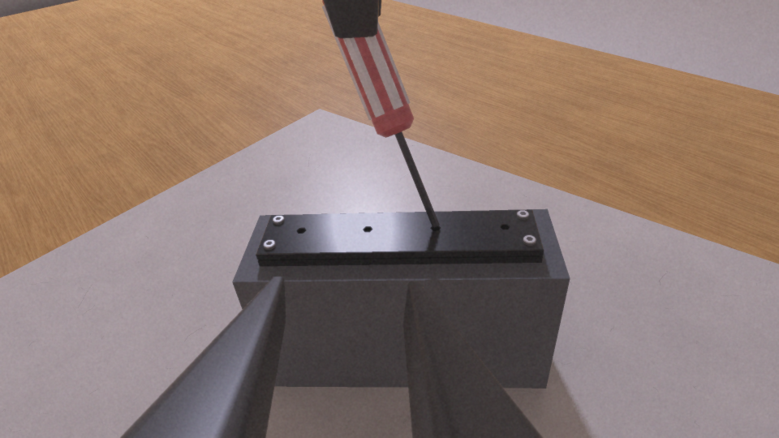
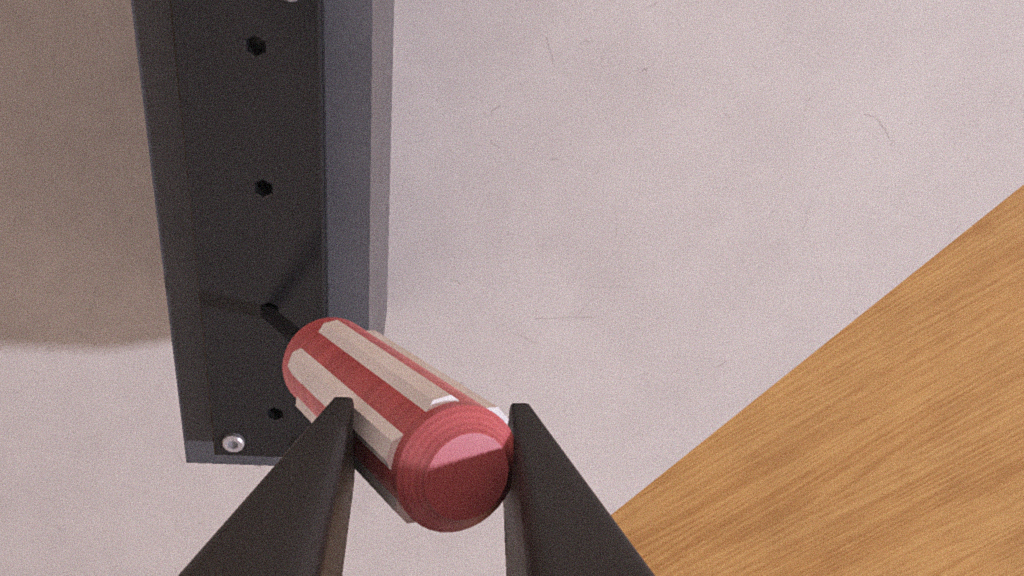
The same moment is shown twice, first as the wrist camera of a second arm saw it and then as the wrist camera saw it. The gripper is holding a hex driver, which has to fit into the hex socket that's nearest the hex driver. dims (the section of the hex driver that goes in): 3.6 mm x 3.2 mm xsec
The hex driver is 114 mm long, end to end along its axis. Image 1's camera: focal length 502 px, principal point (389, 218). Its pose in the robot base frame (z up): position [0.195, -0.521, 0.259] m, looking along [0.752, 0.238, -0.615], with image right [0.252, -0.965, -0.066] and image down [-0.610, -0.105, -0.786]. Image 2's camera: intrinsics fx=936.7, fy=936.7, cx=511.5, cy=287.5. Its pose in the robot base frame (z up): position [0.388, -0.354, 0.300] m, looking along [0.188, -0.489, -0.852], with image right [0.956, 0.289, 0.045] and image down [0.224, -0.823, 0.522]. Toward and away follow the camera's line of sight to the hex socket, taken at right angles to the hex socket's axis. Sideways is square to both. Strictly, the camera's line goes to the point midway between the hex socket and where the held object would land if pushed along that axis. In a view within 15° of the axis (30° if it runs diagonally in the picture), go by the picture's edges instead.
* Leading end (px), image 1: (436, 226)
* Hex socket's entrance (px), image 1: (435, 228)
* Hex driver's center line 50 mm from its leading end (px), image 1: (395, 126)
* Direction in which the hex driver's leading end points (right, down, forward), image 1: [0.38, 0.90, 0.19]
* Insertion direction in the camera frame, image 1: [0.07, 0.79, 0.61]
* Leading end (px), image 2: (268, 313)
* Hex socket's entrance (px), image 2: (269, 310)
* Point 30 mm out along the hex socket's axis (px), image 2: (244, 386)
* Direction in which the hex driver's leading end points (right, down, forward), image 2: [-0.46, -0.17, 0.87]
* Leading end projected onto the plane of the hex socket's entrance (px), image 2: (269, 311)
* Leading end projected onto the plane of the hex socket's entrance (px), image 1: (436, 228)
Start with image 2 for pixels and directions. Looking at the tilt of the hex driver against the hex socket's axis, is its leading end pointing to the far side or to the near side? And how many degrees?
Far side, 28°
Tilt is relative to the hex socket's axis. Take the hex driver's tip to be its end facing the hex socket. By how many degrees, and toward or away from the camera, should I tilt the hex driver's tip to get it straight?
28 degrees, toward the camera.
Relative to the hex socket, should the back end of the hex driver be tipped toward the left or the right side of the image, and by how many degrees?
Toward the left side, 16 degrees
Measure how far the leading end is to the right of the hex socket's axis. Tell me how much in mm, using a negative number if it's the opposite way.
0.1
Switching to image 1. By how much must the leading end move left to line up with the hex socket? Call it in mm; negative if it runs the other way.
0.3
